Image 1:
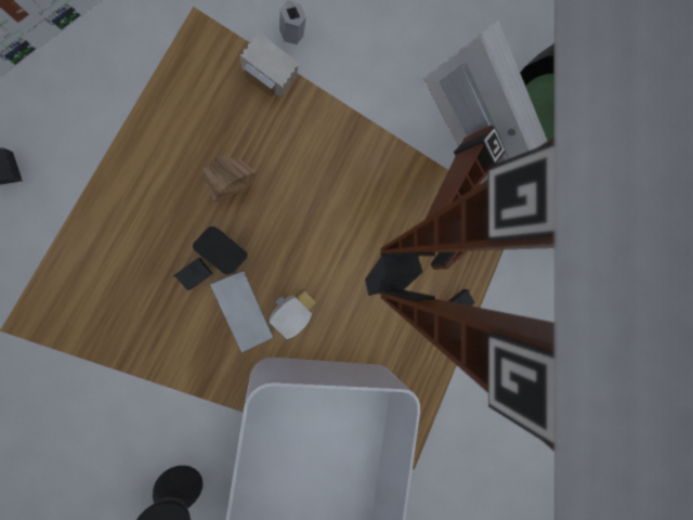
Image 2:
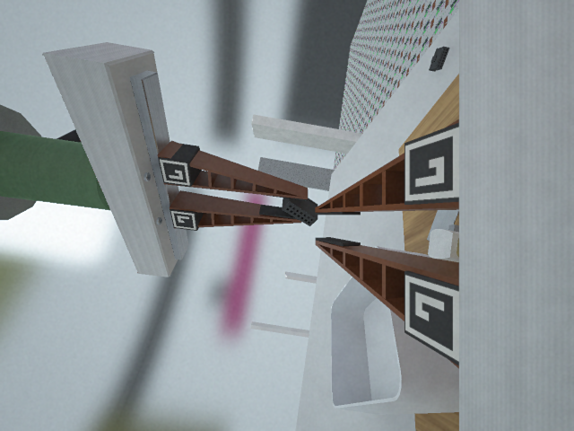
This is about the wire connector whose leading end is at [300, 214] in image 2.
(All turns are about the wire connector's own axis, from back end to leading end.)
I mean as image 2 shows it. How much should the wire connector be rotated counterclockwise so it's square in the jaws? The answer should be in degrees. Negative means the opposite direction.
28
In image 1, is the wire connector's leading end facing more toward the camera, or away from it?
away
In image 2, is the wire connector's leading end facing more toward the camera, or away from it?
toward
